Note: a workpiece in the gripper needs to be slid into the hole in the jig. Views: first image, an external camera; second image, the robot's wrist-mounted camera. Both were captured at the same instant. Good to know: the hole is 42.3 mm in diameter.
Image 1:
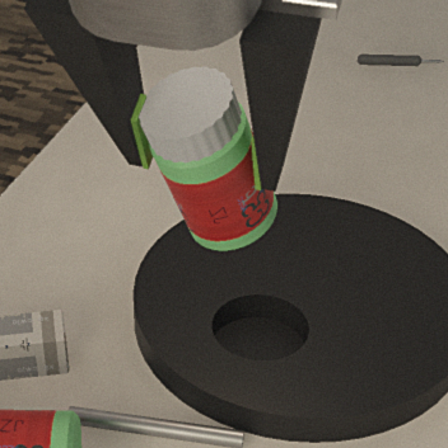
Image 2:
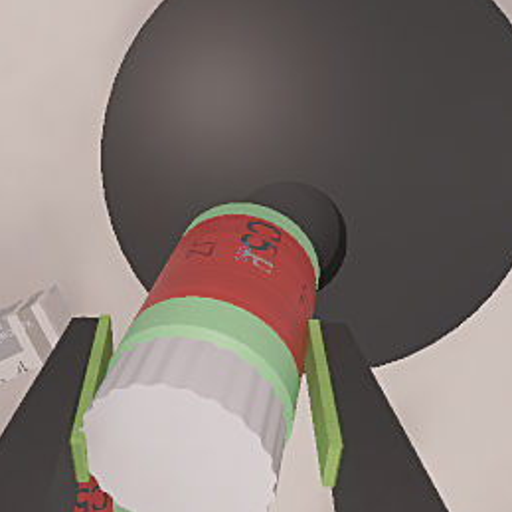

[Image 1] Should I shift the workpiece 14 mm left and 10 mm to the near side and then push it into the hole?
Not yet. That move goes the wrong way. Tilt the workpiece's rear end 17° right and 14° to the far side, pivoting on its leading end. Shift the workpiece 14 mm right and 10 mm to the near side. Then push it straight in.
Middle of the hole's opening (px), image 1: (260, 326)
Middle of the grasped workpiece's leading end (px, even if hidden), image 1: (233, 216)
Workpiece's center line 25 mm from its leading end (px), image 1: (216, 176)
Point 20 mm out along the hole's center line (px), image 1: (263, 292)
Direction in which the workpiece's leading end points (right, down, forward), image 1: [0.34, 0.51, 0.79]
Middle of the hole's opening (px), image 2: (286, 241)
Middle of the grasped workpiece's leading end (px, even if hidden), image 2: (248, 262)
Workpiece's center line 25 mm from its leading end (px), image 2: (227, 321)
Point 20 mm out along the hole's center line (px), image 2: (294, 256)
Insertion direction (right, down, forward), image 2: [0.00, -0.14, 0.99]
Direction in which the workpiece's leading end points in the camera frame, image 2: [0.24, -0.42, 0.88]
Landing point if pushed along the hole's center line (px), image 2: (240, 222)
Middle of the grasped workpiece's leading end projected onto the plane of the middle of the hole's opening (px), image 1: (228, 309)

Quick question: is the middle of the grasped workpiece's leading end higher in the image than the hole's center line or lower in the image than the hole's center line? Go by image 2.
Higher

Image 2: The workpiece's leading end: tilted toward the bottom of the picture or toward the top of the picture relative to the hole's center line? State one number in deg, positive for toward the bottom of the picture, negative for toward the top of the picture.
-17

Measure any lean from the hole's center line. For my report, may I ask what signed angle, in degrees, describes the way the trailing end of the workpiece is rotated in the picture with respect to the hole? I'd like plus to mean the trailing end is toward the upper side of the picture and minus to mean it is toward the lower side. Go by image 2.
-17°

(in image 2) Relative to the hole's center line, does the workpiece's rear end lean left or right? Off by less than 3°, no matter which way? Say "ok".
Left
